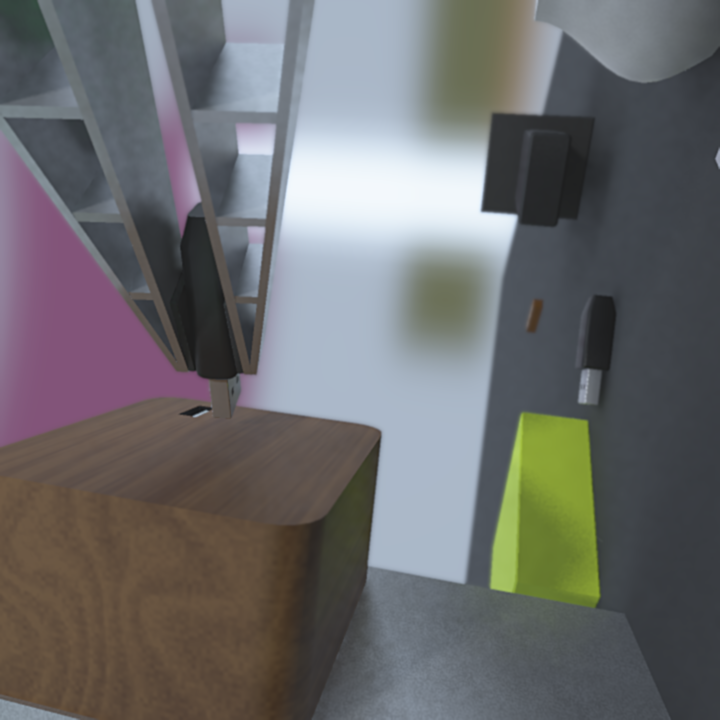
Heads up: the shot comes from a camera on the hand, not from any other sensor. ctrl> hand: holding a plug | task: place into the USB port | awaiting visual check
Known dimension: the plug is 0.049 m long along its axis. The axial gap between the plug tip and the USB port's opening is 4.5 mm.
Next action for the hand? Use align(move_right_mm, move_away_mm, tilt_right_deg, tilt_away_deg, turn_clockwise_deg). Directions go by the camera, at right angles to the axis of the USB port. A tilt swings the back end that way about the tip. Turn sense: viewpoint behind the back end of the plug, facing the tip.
align(-7.3, 10.5, 9, 22, 10)
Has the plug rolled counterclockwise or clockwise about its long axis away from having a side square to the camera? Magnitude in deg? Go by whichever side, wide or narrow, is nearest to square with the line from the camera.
16° clockwise
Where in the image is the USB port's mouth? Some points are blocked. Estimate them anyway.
[197, 410]
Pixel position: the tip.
[227, 404]
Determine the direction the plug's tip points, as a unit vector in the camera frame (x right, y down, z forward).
[-0.02, 0.86, 0.51]
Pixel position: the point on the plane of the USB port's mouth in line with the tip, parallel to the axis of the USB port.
[226, 422]
